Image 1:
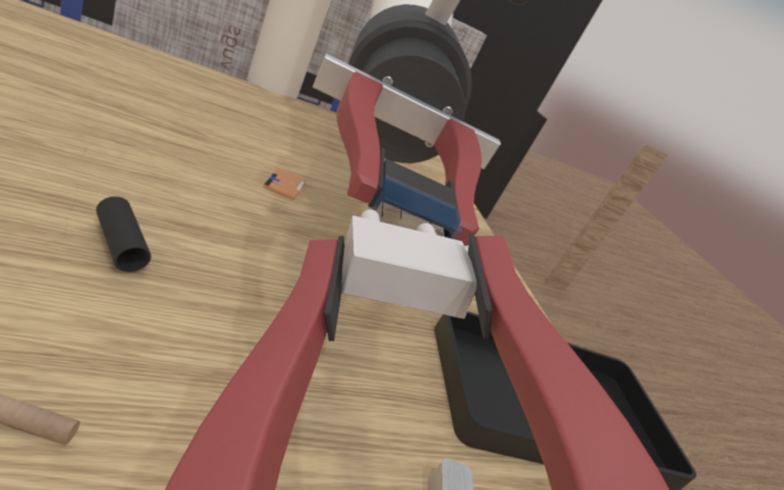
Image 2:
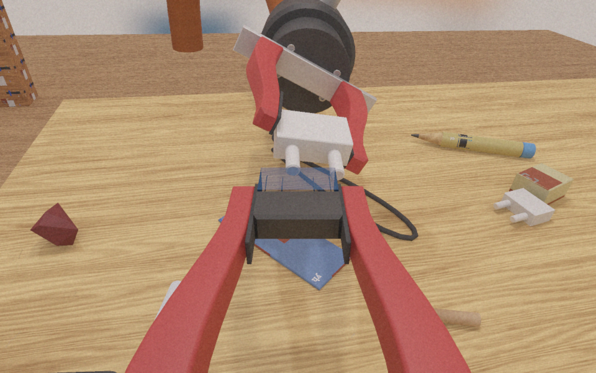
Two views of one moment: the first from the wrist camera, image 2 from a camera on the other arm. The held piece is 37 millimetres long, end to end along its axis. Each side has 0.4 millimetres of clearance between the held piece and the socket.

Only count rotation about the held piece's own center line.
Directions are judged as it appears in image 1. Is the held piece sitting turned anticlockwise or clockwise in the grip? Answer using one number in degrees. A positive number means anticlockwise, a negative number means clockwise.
-19

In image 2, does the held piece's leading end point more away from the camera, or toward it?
toward

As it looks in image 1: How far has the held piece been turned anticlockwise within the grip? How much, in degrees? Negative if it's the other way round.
-19
